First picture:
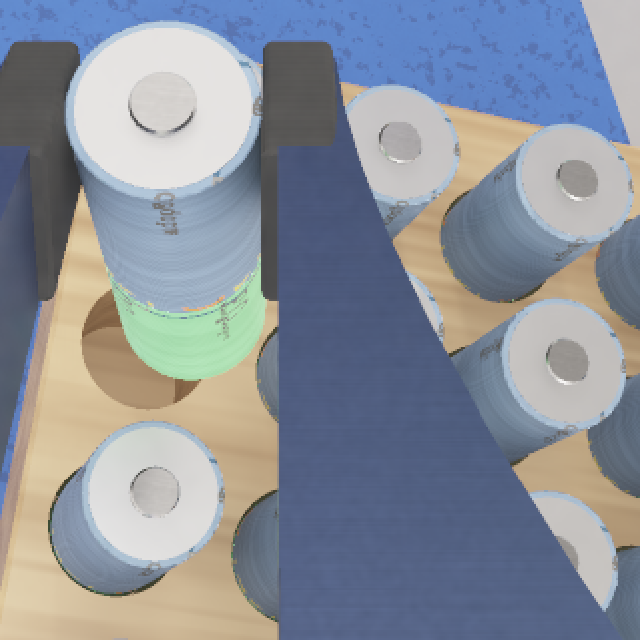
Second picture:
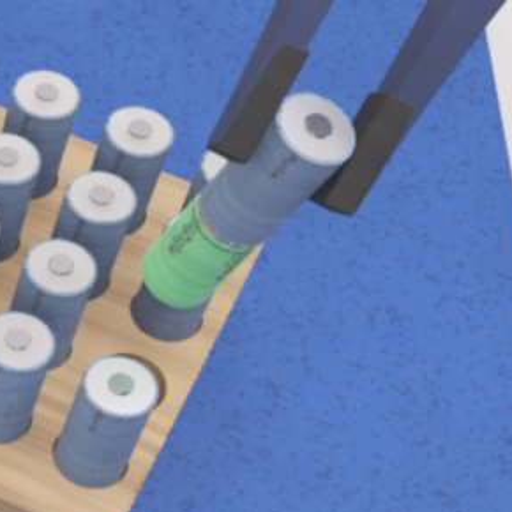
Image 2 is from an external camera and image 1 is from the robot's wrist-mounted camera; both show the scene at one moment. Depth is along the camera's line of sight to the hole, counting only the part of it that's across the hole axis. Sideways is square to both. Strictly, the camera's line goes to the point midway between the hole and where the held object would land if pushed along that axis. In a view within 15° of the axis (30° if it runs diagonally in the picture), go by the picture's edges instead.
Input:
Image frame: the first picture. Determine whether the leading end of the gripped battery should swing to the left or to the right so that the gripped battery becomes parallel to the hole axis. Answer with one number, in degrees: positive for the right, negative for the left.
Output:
-14
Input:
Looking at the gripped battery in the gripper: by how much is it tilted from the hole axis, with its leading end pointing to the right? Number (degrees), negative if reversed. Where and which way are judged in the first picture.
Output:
14
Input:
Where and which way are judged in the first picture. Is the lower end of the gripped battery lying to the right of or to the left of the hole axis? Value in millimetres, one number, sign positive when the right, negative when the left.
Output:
-0.4
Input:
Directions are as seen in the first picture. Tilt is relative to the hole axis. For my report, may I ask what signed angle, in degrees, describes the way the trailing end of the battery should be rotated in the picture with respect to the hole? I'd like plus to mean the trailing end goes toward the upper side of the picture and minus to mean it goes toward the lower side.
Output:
-3°
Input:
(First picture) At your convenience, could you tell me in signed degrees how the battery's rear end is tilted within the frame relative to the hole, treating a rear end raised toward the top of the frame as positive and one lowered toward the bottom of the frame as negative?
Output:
+3°
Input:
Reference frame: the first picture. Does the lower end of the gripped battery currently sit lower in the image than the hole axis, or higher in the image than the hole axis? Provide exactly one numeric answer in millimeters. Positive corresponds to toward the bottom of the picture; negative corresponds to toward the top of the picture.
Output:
5.5
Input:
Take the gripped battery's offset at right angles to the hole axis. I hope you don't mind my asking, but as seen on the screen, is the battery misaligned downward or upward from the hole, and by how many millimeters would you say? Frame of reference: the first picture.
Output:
Downward, 5.5 mm
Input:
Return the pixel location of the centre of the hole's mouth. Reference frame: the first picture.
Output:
[146, 343]
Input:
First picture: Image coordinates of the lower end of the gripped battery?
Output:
[193, 309]
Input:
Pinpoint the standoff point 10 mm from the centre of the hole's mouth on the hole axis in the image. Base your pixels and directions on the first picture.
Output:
[156, 329]
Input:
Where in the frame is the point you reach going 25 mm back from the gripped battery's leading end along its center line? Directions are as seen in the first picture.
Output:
[184, 251]
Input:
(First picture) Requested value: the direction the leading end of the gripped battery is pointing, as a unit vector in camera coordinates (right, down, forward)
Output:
[0.00, 0.42, 0.91]
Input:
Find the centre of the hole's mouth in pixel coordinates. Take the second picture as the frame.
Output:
[129, 383]
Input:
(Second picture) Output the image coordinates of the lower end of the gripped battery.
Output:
[175, 276]
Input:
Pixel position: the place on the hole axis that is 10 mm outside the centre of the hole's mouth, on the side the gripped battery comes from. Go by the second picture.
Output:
[137, 363]
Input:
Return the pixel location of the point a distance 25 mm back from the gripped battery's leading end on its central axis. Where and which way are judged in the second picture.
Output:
[221, 228]
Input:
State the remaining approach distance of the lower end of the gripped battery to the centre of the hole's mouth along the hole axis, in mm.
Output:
44.6 mm
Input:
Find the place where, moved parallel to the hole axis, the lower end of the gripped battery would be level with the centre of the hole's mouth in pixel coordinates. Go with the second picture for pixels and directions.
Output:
[135, 369]
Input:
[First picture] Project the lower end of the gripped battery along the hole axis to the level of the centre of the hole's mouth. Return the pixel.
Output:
[143, 374]
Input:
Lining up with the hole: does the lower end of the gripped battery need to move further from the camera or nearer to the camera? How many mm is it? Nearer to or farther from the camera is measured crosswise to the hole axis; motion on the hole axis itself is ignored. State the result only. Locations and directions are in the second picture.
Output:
5.5 mm nearer
